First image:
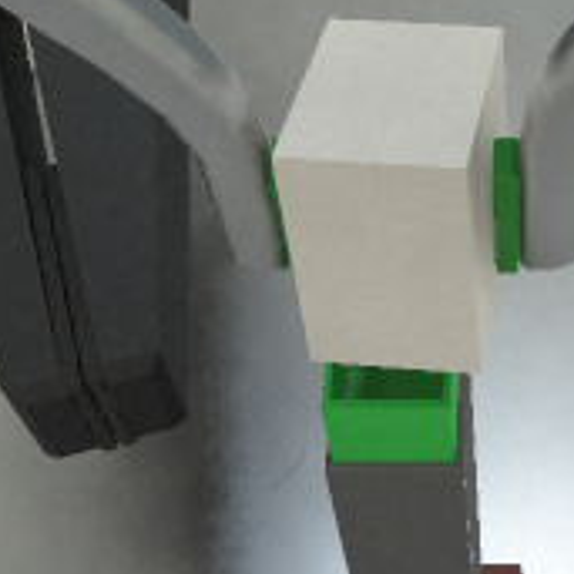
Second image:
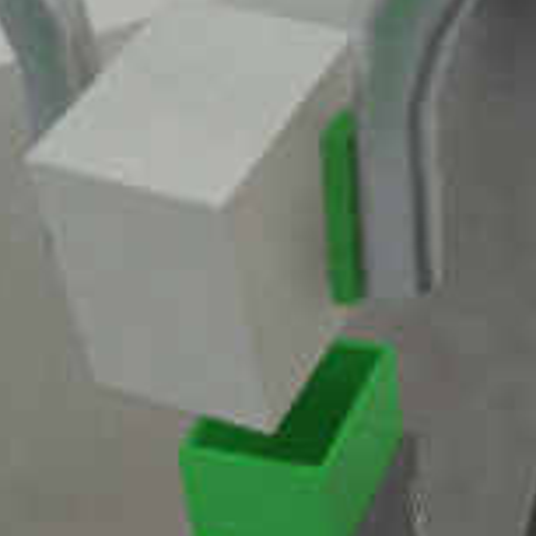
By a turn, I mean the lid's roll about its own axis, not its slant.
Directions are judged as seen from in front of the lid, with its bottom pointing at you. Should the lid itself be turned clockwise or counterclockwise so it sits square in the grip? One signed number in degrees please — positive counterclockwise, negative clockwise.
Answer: -7
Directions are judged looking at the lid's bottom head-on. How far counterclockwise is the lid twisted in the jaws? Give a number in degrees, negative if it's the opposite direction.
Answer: 7
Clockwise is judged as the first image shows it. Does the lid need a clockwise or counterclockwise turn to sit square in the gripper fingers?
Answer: Counterclockwise
